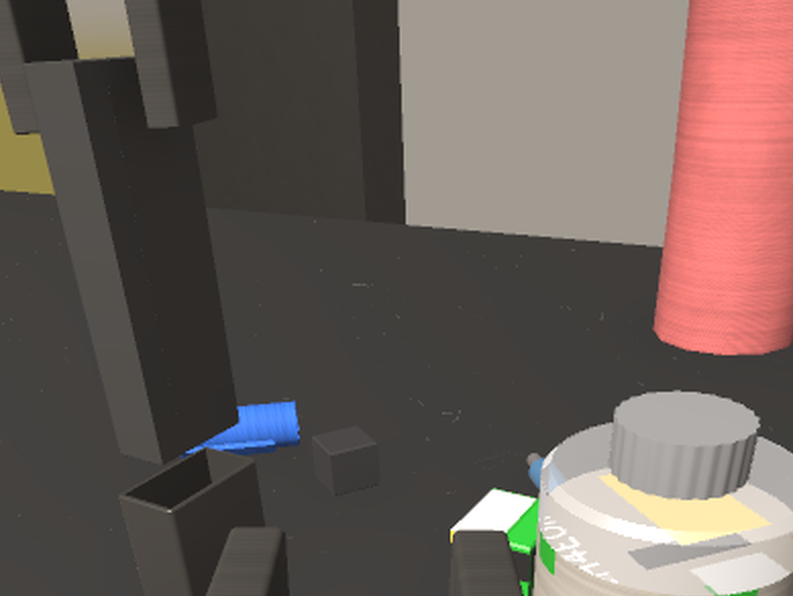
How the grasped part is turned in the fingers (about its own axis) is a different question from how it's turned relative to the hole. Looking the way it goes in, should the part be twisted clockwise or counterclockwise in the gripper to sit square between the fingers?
It should be twisted counterclockwise in the gripper.

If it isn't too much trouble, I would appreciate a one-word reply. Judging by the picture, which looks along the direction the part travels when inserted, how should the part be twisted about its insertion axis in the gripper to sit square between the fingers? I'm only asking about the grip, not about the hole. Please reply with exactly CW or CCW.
CCW

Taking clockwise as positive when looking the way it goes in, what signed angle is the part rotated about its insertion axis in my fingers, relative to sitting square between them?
22°
